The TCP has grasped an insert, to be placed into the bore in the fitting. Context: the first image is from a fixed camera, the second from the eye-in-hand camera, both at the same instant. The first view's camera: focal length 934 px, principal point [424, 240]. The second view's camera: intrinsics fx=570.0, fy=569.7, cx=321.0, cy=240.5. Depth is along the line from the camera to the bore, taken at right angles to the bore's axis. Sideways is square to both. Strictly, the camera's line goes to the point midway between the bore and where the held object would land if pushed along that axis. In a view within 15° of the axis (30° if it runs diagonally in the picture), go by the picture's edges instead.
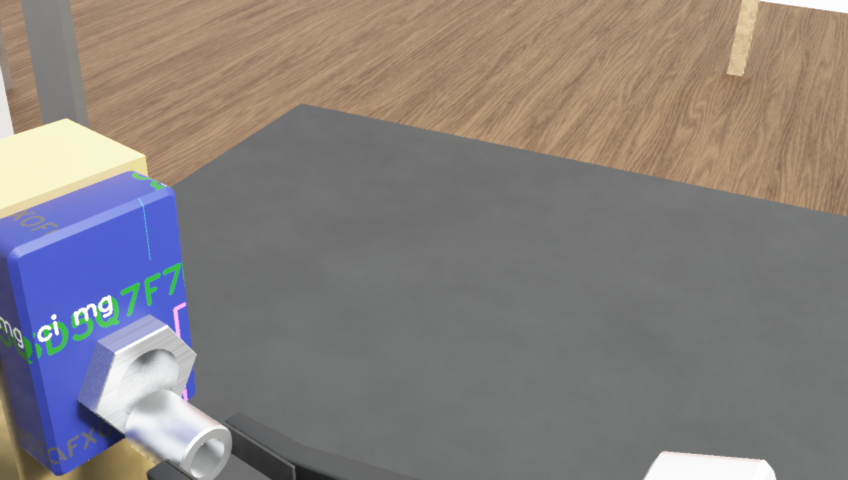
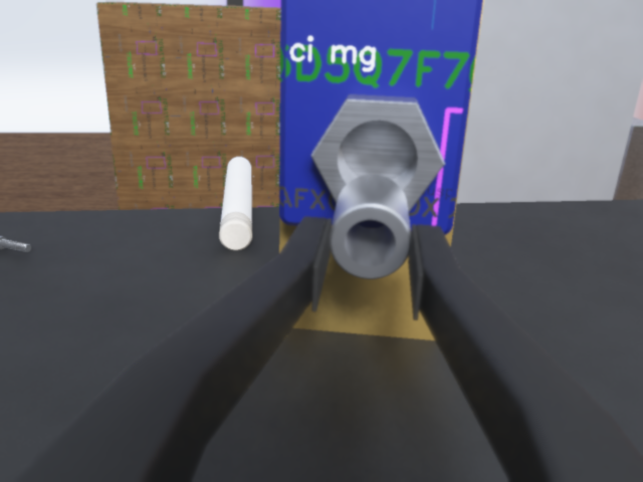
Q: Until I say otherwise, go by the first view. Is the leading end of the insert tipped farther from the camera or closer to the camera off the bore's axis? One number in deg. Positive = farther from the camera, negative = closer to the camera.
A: 0
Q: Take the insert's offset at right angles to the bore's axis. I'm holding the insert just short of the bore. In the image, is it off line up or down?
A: down
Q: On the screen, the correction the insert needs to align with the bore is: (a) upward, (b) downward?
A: (a) upward
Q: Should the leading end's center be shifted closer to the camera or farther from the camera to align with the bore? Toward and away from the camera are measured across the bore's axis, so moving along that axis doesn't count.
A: Closer
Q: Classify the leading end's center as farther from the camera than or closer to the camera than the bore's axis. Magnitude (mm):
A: Farther, 11.7 mm
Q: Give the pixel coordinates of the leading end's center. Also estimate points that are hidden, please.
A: [152, 419]
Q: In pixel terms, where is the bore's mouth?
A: [148, 382]
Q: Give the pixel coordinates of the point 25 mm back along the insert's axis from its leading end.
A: [204, 455]
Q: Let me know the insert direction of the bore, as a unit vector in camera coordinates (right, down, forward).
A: [-0.78, -0.34, 0.53]
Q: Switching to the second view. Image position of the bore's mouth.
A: [377, 160]
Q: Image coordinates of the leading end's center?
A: [371, 208]
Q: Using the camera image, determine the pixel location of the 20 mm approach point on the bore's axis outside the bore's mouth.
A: [375, 180]
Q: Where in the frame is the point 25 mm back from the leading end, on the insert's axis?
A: [370, 241]
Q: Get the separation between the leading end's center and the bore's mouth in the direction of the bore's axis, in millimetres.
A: 0.2 mm
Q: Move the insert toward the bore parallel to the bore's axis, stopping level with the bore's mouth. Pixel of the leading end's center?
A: [371, 207]
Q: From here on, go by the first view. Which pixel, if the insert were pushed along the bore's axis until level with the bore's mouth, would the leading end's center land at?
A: [152, 419]
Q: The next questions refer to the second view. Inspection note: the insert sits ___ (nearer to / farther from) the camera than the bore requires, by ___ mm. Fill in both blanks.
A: Farther from, 14.4 mm
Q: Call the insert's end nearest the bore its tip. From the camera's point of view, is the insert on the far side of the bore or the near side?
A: The far side
